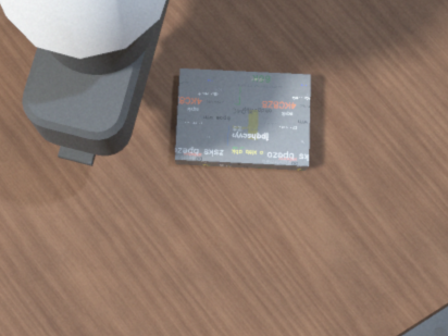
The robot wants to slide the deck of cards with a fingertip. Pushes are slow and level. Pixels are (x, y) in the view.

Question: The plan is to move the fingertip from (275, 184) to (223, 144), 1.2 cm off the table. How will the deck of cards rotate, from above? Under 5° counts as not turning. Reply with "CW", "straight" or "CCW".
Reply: CW
